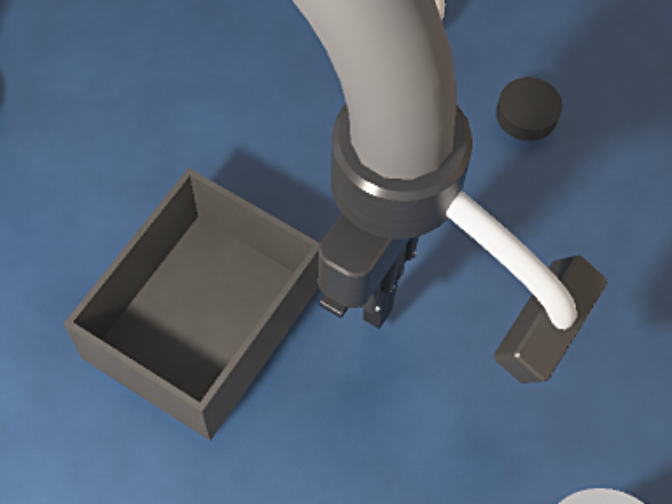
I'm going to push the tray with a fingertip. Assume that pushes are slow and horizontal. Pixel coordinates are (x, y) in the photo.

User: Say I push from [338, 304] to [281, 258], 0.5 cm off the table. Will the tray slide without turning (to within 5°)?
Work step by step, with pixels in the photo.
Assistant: In the photo, it goes mostly left.
The center of mass is at [200, 307]. Projected to the push's height, it's at [202, 318].
The push's line passes above the center of mass.
Pushing left, above the center of mass, turns it counterclockwise.
Answer: No
